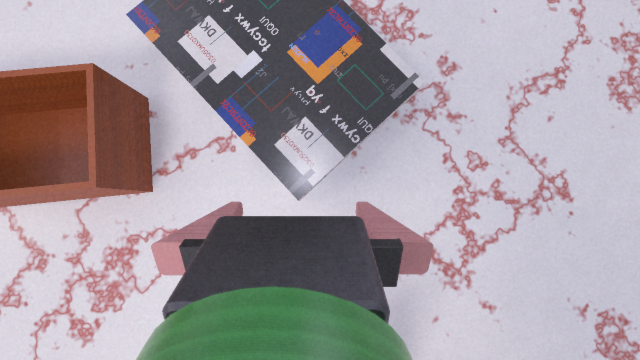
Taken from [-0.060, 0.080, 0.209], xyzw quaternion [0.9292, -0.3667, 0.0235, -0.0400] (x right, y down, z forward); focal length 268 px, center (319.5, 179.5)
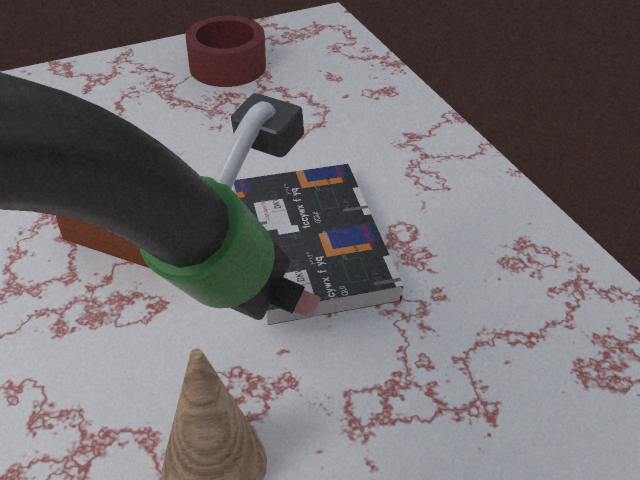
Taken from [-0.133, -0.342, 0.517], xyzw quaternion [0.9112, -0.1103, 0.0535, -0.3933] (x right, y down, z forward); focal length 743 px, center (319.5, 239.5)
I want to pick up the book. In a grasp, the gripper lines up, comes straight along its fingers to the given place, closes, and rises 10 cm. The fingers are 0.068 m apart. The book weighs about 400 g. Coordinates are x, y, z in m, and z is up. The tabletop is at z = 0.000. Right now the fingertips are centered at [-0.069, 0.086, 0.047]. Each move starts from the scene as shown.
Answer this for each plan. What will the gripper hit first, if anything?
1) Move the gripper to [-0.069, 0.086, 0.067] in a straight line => Nothing
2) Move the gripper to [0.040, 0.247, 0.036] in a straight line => Nothing
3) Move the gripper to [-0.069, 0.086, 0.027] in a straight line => Nothing
